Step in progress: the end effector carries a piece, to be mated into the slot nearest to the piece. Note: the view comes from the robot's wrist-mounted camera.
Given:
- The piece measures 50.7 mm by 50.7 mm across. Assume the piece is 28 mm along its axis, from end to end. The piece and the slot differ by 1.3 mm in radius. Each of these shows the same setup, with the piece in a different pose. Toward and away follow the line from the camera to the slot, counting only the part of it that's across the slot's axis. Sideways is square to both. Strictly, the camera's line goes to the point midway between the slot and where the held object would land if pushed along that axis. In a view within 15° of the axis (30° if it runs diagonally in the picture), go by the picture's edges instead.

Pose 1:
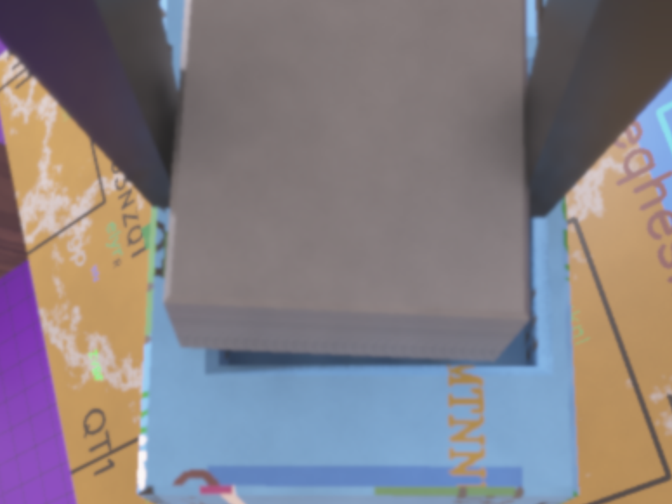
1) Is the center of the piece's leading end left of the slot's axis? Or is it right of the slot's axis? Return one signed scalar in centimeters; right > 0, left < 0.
-0.60

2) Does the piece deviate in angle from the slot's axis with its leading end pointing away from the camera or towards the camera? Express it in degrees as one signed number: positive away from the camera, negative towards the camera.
0

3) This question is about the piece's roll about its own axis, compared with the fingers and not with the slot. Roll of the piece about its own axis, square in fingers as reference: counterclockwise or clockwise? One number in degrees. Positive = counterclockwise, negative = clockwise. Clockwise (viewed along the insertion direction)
0

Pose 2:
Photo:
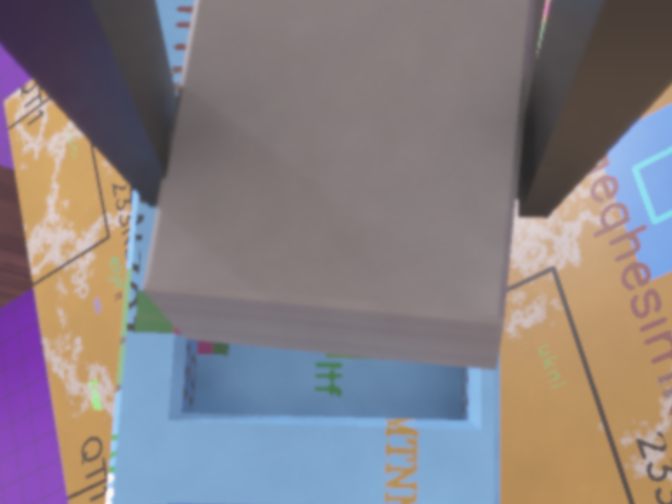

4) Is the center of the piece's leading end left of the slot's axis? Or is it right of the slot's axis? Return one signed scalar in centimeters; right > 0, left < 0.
0.55

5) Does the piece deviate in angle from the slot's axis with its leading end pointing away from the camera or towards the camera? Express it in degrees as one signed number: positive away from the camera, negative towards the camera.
0

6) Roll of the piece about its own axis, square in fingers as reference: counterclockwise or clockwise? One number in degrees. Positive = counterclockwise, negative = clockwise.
-6

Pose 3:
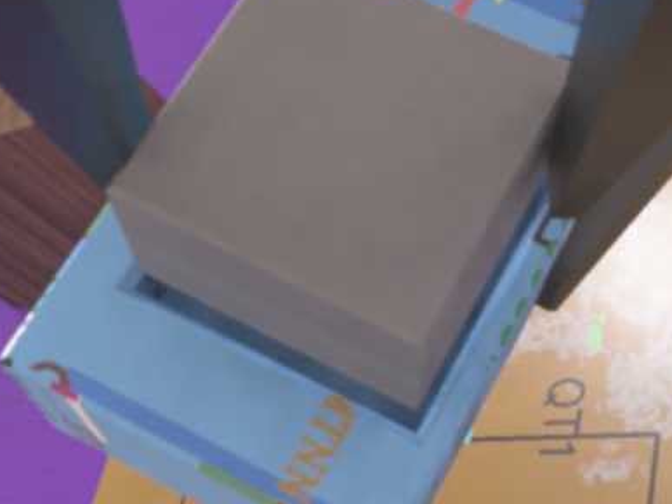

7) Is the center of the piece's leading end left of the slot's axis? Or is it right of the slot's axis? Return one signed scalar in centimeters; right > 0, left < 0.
0.02

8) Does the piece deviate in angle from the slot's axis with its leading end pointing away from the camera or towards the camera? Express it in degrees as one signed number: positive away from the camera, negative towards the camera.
0

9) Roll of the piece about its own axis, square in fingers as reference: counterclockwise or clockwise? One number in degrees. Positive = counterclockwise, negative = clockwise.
-27

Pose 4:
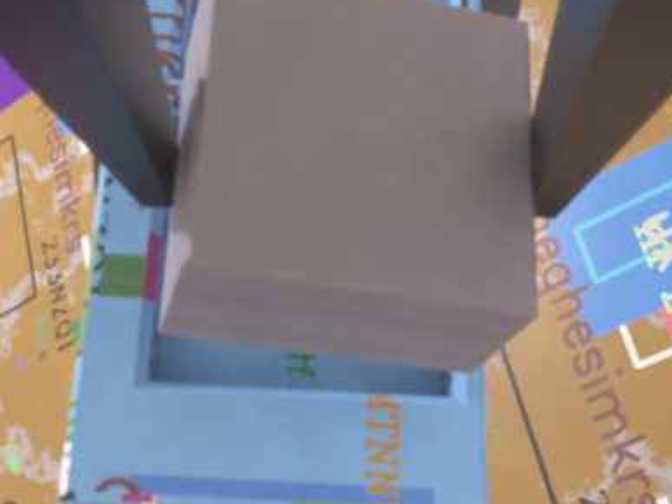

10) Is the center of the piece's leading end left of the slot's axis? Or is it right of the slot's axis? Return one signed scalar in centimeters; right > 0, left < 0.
0.22

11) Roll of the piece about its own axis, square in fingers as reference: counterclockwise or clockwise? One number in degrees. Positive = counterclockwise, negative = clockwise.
0

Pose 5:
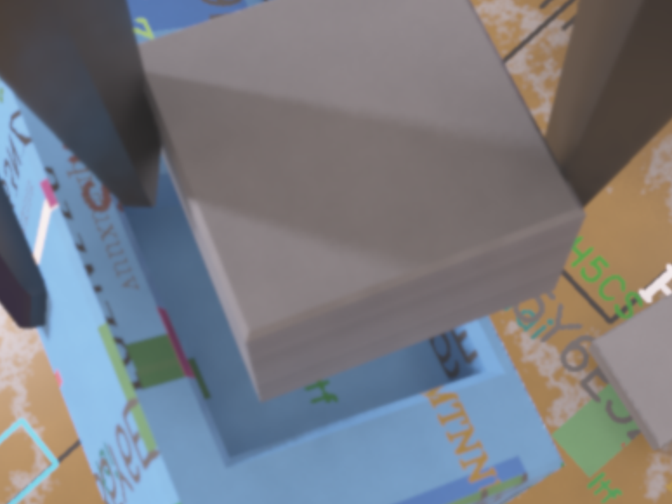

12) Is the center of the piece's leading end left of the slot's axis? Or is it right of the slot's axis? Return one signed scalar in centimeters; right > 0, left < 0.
0.04

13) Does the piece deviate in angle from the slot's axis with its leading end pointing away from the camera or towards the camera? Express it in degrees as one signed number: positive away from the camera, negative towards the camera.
15

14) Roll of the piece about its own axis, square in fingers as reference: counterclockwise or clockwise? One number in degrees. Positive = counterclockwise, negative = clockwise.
24

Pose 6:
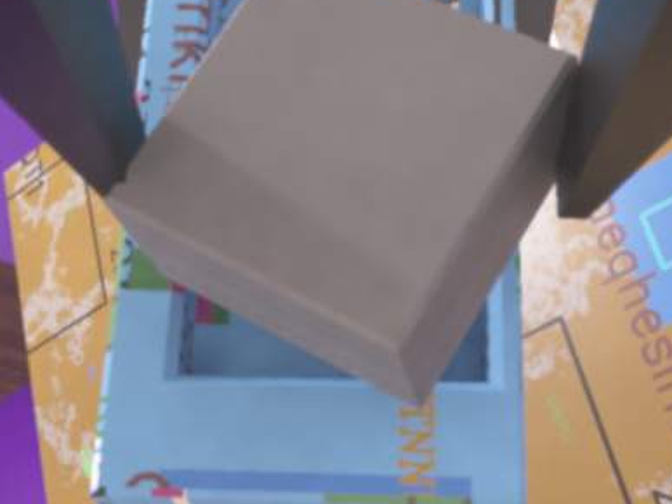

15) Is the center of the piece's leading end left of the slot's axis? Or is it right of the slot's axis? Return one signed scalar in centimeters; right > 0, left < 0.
0.47

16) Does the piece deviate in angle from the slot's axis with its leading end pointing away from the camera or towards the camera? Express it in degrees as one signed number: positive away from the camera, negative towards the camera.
0

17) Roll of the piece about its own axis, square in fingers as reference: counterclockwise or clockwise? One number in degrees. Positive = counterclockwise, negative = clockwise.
-30

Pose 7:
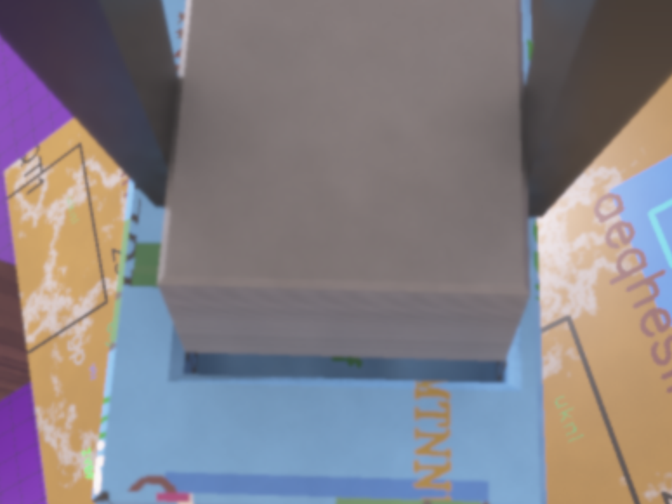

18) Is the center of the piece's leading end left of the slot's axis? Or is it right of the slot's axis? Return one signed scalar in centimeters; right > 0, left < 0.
0.00

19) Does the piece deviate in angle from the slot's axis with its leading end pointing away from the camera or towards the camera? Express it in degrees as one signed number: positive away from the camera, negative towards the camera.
0

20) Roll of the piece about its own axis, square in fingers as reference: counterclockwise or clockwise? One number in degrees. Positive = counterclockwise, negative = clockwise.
0

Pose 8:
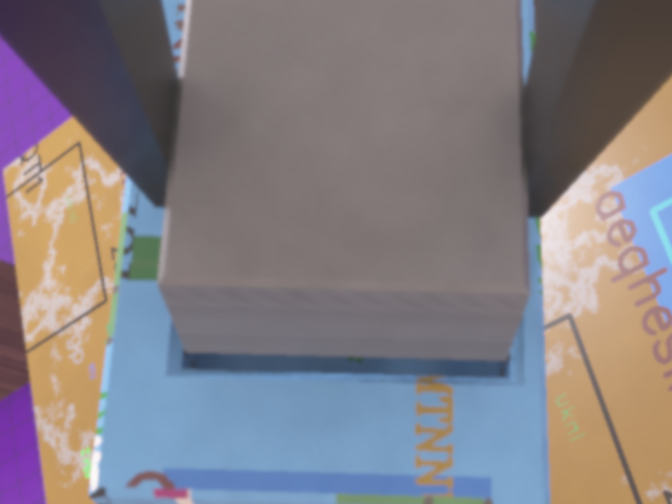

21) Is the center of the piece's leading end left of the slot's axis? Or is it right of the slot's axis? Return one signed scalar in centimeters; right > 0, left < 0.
0.00

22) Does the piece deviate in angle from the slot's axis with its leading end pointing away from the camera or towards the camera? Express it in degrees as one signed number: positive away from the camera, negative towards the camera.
0

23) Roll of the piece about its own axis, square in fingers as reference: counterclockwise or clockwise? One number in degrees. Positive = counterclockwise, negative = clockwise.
0
